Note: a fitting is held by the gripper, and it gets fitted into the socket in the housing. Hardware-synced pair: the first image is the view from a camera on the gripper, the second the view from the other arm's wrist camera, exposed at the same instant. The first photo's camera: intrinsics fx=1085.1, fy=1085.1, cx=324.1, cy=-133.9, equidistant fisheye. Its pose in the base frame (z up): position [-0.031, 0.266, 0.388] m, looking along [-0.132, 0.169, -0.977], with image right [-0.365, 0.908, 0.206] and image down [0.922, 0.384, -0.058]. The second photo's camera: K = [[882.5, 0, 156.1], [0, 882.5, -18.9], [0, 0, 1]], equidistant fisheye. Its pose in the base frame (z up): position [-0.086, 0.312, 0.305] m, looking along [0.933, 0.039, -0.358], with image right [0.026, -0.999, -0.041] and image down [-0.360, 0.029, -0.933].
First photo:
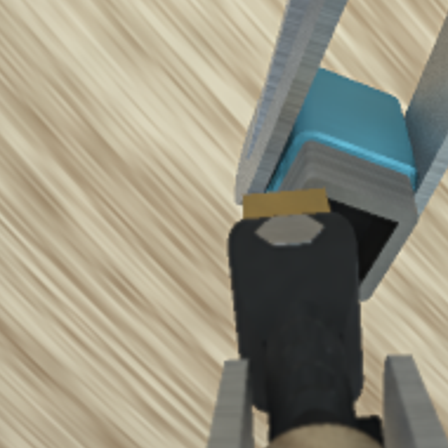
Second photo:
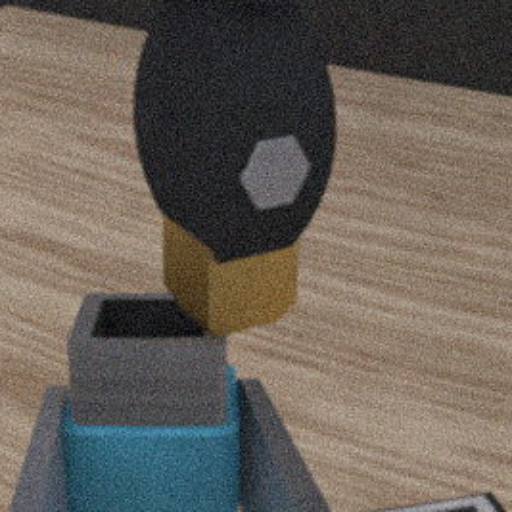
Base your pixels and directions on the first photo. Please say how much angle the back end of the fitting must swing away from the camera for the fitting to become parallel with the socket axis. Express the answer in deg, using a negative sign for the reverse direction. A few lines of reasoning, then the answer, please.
If it were straight, the fitting would be seen about 35° from end-on
It's seen about 28° from end-on
Its back end leans 35 - 28 = 7° closer to the camera, so its tip points farther from the camera
Answer: 7
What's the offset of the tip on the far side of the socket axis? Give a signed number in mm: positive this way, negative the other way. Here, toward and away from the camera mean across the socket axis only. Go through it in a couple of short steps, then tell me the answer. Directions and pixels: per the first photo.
The first photo: tip at [285, 217], socket at [339, 242]
The second photo: tip at [228, 314], socket at [150, 317]
Let g be the gap along the axis, d the offset away from the first photo's camera, and s the offset to the right in the first photo
s ≈ -8.1 mm
In the first photo it looks -4.8 mm out along the axis: 0.6 g + 0.8 d + 0.03 s = -4.8
In the second photo it looks 0.0 mm out along the axis: 0.93 g + 0.33 d - 0.15 s = 0.0
Solving: g = 1.0 mm, d = -6.4 mm
Answer: -6.4
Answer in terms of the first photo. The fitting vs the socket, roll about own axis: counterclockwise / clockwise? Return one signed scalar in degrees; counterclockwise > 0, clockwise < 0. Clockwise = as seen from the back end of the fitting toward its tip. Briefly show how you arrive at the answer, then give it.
Across its tip, its midline runs from [255, 219] to [315, 215]
Matched to the socket, that would run from [257, 207] to [312, 227]
So it's rolled about 28° counterclockwise
Answer: 28
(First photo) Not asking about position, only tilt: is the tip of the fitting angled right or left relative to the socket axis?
left
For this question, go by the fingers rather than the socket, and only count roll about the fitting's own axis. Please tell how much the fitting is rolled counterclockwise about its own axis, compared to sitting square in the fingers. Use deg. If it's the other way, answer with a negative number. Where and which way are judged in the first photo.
2
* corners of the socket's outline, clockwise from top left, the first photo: [317, 194], [399, 222], [359, 287], [279, 260]
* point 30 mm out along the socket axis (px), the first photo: [354, 368]
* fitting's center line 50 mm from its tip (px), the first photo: [311, 415]
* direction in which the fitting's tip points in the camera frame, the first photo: [-0.09, -0.16, 0.98]
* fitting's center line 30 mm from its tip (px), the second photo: [230, 91]
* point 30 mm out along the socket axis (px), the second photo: [143, 93]
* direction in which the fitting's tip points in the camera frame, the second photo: [0.01, 0.99, 0.12]
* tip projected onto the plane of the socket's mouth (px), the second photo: [228, 320]
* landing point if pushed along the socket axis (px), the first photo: [285, 214]
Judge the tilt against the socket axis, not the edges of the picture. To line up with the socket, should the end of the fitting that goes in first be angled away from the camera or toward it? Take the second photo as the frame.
toward
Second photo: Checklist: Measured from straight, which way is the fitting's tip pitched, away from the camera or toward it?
The tip is pitched 7° away from the camera.
